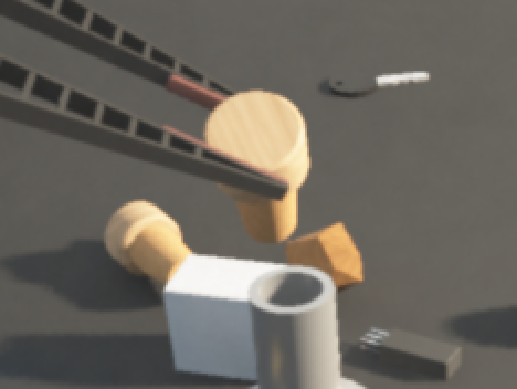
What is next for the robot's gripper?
Swing the gripped stopper's rear end 2° to the right and 27° further from the camera, pivoting on its lower end. Move the gripped stopper 4.3 mm to the right and 2.4 mm nearer to the camera. Then guide it straight in.
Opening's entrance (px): (291, 289)
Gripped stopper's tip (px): (269, 221)
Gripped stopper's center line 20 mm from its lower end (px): (262, 181)
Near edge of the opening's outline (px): (292, 307)
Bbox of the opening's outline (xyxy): [258, 271, 323, 307]
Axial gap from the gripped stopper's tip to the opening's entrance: 22.2 mm
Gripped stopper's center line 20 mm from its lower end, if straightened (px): (263, 159)
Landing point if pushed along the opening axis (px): (276, 286)
